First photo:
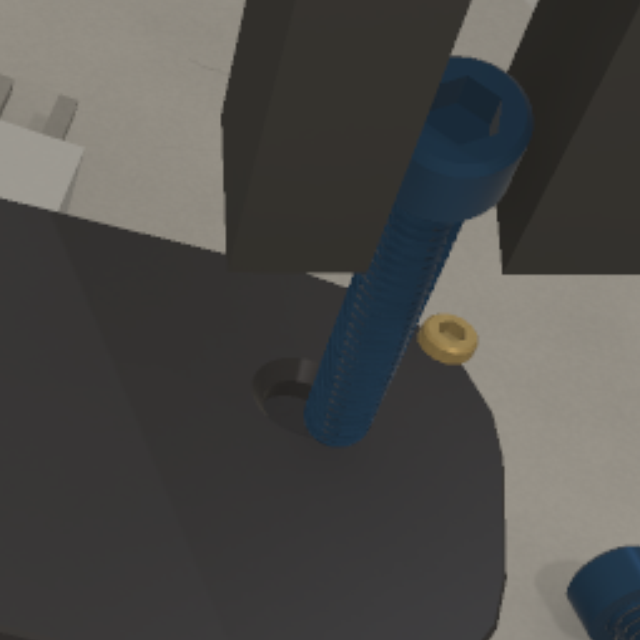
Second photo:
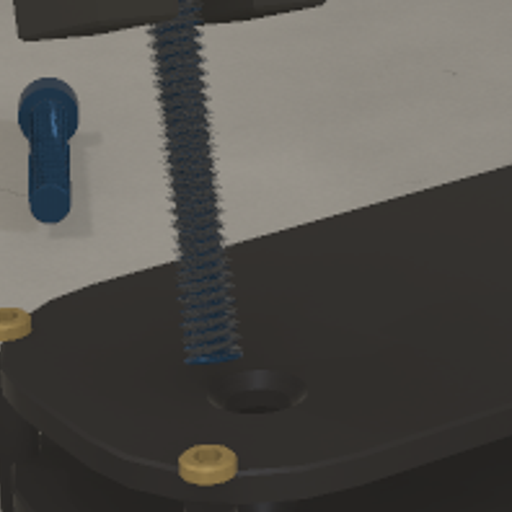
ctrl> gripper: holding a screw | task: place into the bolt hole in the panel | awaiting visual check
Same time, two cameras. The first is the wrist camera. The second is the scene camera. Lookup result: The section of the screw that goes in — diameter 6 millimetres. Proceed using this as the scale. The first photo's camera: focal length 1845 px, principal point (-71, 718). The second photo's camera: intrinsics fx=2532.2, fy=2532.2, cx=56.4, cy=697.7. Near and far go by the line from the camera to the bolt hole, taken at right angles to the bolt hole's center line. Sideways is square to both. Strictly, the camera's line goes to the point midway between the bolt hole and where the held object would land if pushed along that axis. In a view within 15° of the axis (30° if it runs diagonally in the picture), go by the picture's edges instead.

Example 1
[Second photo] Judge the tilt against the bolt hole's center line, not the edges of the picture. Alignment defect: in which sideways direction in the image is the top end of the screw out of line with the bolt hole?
Left
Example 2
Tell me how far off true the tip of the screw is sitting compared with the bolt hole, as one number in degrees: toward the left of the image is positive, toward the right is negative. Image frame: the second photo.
-4°
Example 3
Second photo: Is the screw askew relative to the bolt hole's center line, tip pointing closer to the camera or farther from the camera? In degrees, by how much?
20° closer
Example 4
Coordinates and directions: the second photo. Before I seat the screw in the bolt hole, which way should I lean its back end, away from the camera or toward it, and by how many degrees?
Toward the camera, by 20 degrees.
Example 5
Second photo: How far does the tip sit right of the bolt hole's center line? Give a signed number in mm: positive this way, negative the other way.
-4
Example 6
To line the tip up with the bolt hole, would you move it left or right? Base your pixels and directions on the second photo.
right
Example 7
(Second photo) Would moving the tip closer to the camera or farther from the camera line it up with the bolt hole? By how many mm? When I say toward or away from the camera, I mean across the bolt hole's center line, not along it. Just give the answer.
3 mm closer
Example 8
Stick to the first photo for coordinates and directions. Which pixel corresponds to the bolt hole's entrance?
(306, 397)
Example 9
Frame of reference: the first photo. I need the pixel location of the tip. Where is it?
(336, 418)
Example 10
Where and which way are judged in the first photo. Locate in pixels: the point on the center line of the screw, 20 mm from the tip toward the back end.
(387, 294)
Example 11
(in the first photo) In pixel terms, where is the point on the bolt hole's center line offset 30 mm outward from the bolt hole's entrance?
(434, 109)
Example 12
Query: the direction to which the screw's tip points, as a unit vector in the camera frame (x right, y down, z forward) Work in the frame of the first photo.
[0.02, 0.31, 0.95]
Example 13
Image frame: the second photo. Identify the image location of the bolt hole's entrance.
(257, 391)
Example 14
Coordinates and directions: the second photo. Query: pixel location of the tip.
(213, 361)
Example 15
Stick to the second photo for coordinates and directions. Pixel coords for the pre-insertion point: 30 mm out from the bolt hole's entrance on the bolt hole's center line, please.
(245, 92)
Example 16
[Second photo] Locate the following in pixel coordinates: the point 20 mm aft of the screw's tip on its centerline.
(189, 154)
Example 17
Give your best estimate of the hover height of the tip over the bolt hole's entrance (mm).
2
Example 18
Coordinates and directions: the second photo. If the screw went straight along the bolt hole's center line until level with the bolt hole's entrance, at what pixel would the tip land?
(215, 382)
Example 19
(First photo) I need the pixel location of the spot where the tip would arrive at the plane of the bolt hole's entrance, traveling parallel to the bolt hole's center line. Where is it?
(327, 437)
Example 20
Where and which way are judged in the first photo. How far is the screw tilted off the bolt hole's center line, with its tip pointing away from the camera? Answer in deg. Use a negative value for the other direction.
20
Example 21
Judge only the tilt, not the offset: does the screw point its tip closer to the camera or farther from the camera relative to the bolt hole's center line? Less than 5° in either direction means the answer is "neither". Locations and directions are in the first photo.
farther
